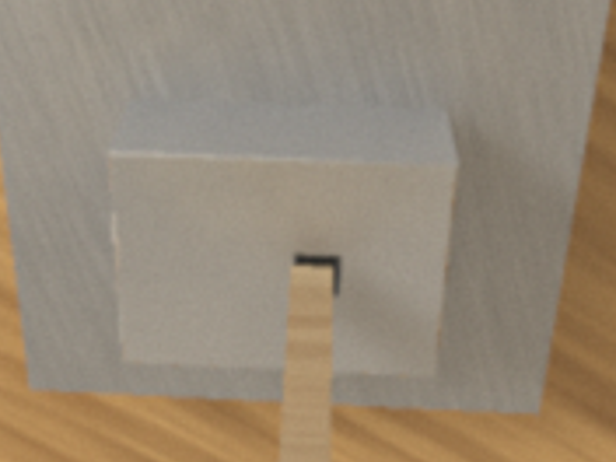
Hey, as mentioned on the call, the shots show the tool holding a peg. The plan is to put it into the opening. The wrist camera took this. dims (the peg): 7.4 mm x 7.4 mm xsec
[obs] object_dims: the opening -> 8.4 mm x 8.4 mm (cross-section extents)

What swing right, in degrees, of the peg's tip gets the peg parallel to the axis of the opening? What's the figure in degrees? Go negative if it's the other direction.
-0.1
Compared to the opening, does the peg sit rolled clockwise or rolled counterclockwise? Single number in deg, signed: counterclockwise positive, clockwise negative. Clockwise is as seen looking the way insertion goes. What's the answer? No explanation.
0.0
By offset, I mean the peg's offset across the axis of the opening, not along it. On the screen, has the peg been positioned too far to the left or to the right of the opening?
It has been positioned too far to the left.
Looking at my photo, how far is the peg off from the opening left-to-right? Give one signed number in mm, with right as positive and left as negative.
-1.0 mm
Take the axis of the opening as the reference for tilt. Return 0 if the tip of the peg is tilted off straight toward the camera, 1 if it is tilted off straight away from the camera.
0
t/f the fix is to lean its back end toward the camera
true
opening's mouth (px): (317, 275)
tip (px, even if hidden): (311, 280)
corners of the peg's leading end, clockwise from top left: (293, 266), (330, 267), (328, 293), (293, 292)
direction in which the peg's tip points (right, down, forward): [0.06, -0.62, 0.79]
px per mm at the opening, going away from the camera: 4.7
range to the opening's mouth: 18.6 cm
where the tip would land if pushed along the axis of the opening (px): (311, 274)
